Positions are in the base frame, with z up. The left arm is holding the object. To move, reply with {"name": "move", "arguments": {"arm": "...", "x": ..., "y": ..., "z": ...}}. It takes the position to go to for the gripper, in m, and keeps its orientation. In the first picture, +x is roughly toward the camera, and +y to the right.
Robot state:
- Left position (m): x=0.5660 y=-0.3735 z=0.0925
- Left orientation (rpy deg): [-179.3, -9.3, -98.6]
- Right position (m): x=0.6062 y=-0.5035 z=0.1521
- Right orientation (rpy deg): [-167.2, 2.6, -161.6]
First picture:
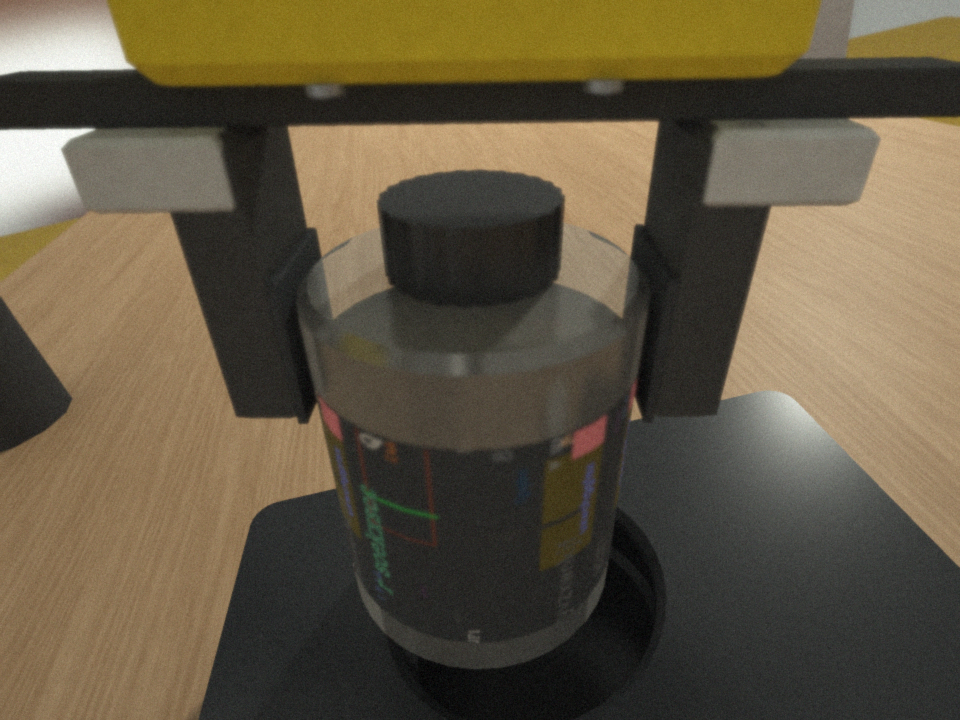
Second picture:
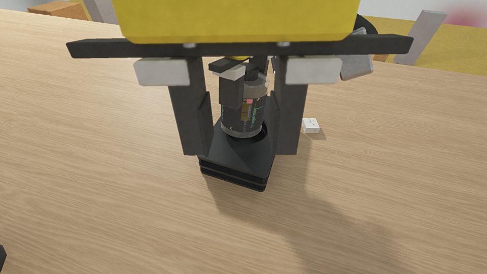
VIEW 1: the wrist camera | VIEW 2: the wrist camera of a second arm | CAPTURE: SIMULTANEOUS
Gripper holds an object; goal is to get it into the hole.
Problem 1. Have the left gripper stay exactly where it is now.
{"name": "move", "arguments": {"arm": "left", "x": 0.5660, "y": -0.3735, "z": 0.0925}}
